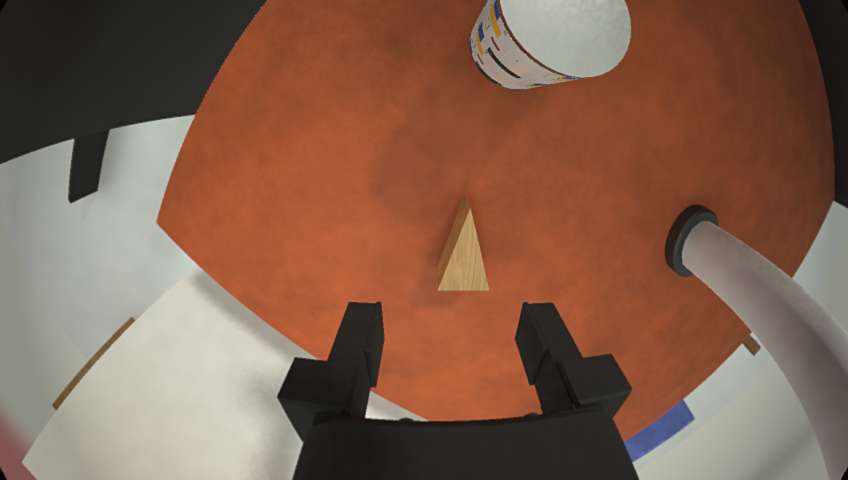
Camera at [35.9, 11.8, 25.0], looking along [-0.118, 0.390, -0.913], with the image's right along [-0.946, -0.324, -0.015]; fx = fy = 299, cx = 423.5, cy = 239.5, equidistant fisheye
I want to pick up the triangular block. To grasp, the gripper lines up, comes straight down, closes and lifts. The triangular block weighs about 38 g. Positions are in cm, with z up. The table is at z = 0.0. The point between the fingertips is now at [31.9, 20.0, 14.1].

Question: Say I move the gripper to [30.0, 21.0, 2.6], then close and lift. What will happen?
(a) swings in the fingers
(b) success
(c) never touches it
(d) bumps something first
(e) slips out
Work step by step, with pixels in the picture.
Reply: Open fingertips: [420, 247] and [497, 247]
Their height above the table: 2.6 cm
Way in: clear.
The fingers overlap it by 1.2 cm from their tips.
Width at the pads: 2.9 cm
Once gripped, the pads press on it about 15° from head-on.
Weight: about 38 g
Center of mass: [463, 254], 1.0 cm horizontally from the middle of where it's gripped
The pads can hold that.
Answer: b

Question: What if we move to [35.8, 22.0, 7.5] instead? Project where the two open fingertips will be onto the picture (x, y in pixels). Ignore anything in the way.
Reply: [334, 264] and [428, 266]

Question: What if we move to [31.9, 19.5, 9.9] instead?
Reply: [394, 269] and [504, 270]

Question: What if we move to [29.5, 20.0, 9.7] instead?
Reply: [429, 285] and [532, 285]

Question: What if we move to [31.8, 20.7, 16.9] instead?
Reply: [373, 375] and [527, 373]

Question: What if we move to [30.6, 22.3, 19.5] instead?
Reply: [383, 450] and [541, 444]

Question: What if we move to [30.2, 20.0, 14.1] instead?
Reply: [415, 329] and [544, 327]

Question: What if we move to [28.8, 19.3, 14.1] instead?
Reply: [448, 325] and [573, 320]

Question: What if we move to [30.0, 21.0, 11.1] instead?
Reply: [415, 309] and [524, 308]
